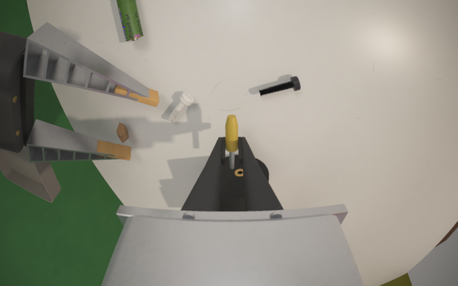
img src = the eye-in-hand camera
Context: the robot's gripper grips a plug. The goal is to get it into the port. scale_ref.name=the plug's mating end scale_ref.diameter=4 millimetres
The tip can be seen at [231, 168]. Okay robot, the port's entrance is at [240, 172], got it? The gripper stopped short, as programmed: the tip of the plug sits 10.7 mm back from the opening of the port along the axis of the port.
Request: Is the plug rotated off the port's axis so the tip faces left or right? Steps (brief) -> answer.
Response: Tip at [231, 168]
30 mm back along its center line: [231, 134]
If it were straight, that would be at [227, 135]
The difference has a component of 3.9 px right
At about 1.43 px/mm, that's 3.9 / 1.43 = 2.7 mm
Its back end leans asin(2.7 / 30) = 5° that way, so its tip points left
Answer: left
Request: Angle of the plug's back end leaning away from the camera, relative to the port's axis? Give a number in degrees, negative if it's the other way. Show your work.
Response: Tip at [231, 168]
30 mm back along its center line: [231, 134]
If it were straight, that would be at [227, 135]
The difference has a component of 0.8 px farther from the camera
At about 0.73 px/mm, that's 0.8 / 0.73 = 1.1 mm
Its back end leans asin(1.1 / 30) = 2° that way, so its tip points closer to the camera
Answer: +2
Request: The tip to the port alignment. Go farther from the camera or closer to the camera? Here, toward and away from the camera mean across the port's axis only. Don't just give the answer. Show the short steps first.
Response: Tip at [231, 168], port at [240, 172]
Gap along the axis ≈ 10.7 mm
Pushed straight in, it lands at [233, 177]
Its miss has a component of 4.5 px closer to the camera
Scale that way ≈ 0.81 px/mm
Offset = 4.5 / 0.81 = 5.6 mm
Answer: farther
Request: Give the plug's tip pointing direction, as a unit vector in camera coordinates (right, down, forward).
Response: [0.01, 0.86, 0.50]
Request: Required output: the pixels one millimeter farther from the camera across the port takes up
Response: 0.8
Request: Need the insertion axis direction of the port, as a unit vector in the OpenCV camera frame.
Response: [0.10, 0.84, 0.54]
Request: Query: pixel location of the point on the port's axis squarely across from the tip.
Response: [239, 162]
